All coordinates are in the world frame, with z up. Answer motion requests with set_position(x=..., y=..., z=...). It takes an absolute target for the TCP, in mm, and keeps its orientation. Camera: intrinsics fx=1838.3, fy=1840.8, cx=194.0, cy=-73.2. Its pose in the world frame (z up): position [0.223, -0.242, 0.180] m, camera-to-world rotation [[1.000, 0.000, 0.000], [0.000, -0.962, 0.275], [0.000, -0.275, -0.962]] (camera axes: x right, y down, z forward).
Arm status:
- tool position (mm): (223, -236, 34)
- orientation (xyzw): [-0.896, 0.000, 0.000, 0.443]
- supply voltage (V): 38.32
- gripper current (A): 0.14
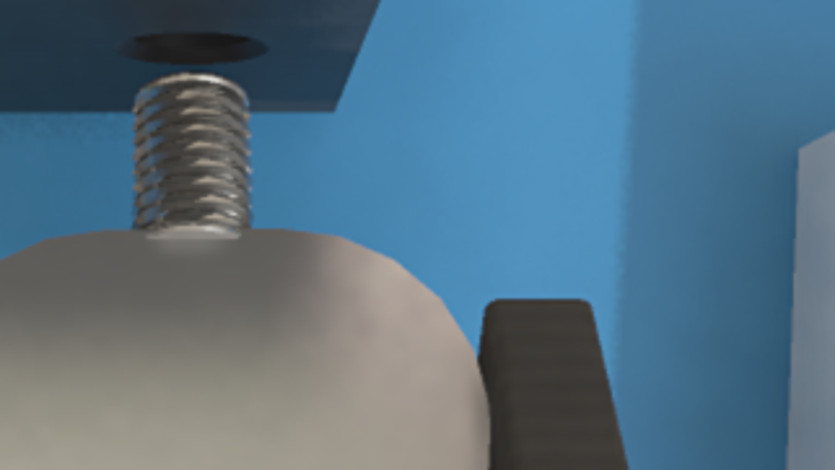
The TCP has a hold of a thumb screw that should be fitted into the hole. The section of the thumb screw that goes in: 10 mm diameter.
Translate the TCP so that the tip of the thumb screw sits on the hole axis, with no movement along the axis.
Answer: set_position(x=223, y=-236, z=39)
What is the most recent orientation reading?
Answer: [-0.896, 0.000, 0.000, 0.443]
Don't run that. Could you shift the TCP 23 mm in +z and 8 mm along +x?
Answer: set_position(x=231, y=-236, z=57)
